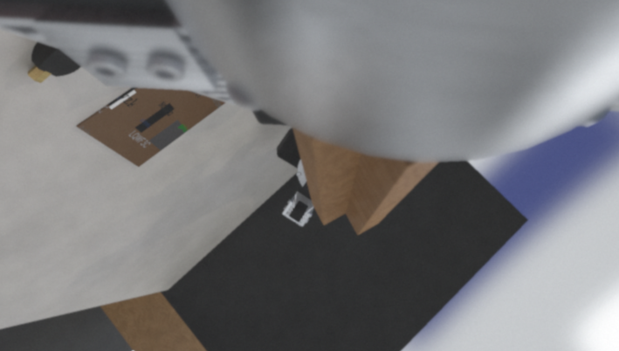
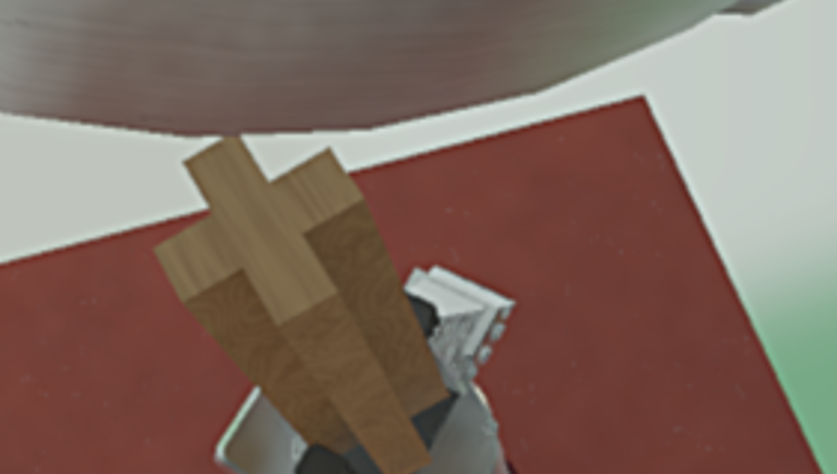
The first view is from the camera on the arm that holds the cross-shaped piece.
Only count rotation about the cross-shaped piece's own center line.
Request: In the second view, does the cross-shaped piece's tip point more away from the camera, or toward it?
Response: toward
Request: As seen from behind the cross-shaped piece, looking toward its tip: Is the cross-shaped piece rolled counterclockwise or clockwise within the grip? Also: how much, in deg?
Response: 31° counterclockwise
